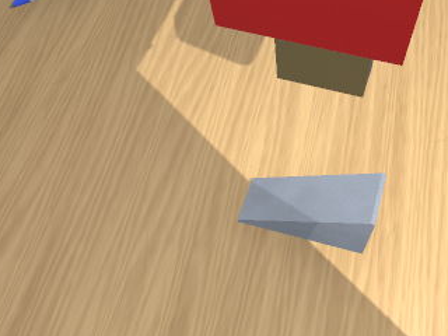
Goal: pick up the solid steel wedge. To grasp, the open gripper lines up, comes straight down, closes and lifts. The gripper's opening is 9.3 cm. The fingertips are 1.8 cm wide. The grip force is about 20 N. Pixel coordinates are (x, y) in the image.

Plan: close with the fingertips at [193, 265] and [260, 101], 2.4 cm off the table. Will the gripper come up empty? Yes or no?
Yes
